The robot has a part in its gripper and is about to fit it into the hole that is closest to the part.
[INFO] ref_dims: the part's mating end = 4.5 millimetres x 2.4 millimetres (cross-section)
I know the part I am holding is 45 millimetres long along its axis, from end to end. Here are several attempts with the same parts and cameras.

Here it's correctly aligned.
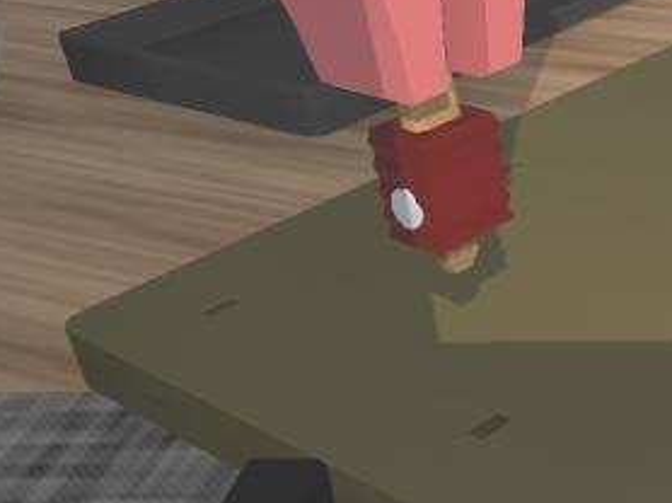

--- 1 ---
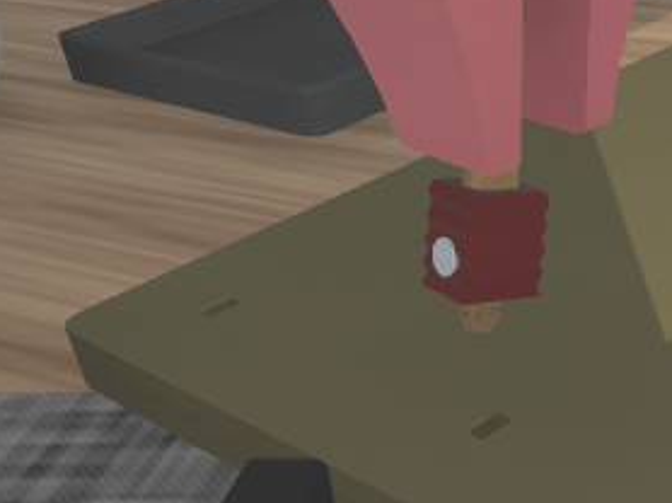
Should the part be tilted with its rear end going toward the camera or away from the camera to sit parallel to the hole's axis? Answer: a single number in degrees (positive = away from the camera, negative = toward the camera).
-10
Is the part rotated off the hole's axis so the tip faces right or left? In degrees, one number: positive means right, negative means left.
-15
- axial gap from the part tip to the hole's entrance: 11.3 mm

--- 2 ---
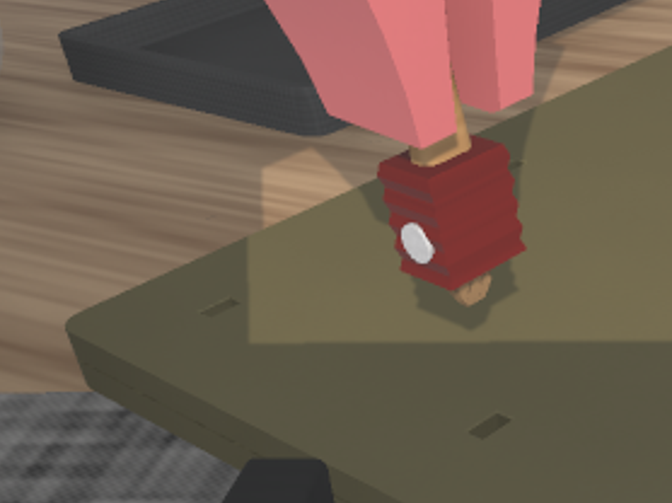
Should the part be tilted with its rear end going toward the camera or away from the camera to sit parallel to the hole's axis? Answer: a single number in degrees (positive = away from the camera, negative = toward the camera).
1
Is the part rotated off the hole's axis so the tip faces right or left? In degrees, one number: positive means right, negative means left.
1
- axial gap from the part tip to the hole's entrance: 19.1 mm

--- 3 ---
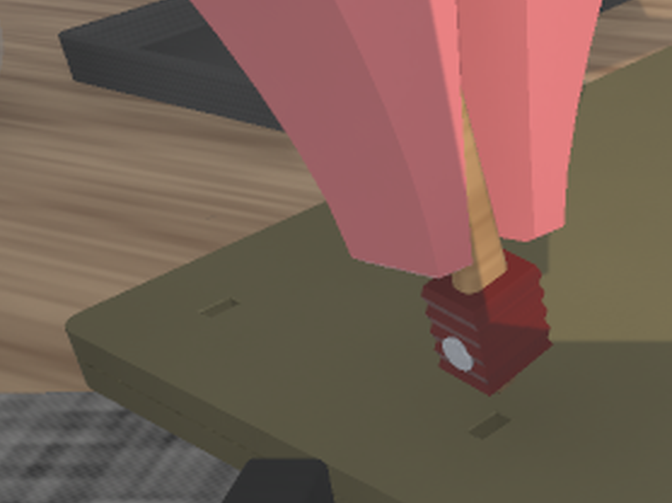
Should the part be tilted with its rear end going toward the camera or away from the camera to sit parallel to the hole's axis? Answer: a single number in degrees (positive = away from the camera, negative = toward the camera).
12
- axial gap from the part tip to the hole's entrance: 3.1 mm

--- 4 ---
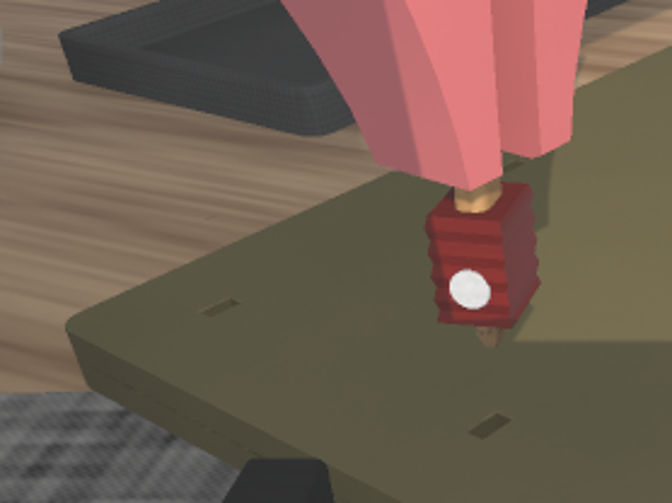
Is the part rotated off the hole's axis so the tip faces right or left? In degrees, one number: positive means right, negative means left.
-3
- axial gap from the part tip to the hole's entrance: 13.0 mm

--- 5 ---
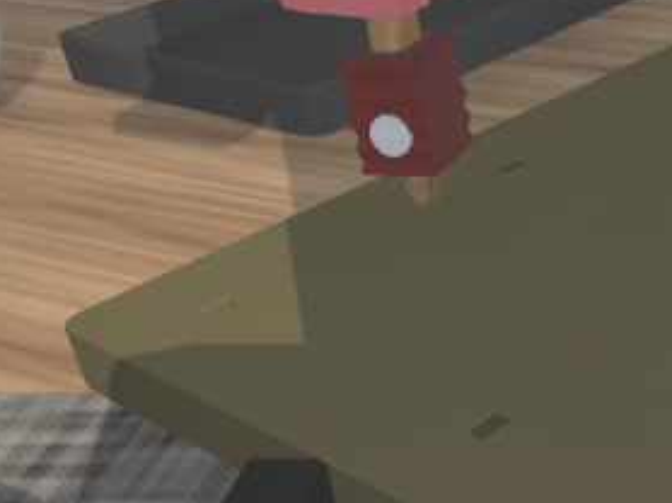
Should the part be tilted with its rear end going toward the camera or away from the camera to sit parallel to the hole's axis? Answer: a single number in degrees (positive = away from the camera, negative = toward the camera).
-2
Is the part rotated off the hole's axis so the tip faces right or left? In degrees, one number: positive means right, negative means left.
0
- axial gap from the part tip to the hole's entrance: 29.0 mm

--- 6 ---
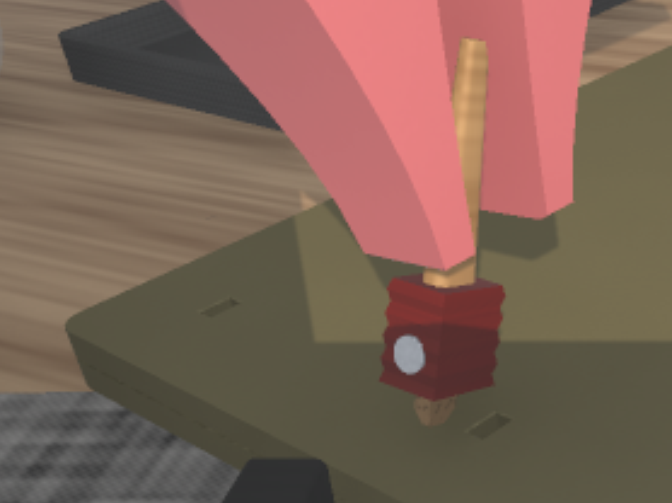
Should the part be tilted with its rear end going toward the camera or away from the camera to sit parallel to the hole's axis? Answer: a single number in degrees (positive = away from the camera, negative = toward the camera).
-12
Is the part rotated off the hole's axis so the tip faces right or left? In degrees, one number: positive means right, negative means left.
-17
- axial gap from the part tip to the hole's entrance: 1.3 mm

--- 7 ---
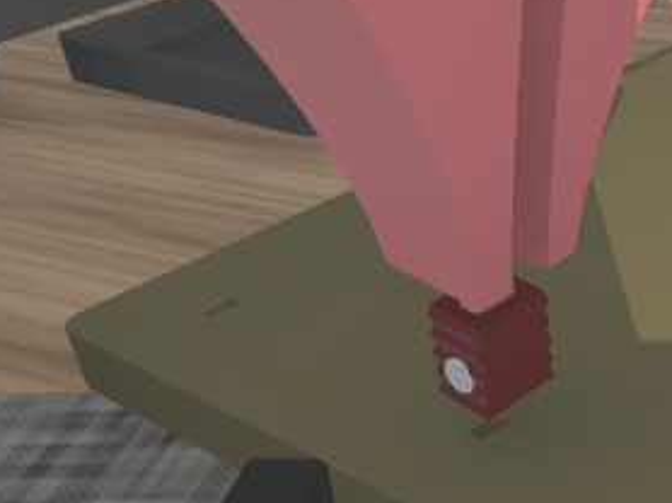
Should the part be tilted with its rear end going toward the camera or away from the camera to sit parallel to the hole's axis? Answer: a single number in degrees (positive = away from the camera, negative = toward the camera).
7
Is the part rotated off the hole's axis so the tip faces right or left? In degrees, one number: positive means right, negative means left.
-3
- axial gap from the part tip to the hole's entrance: 0.6 mm
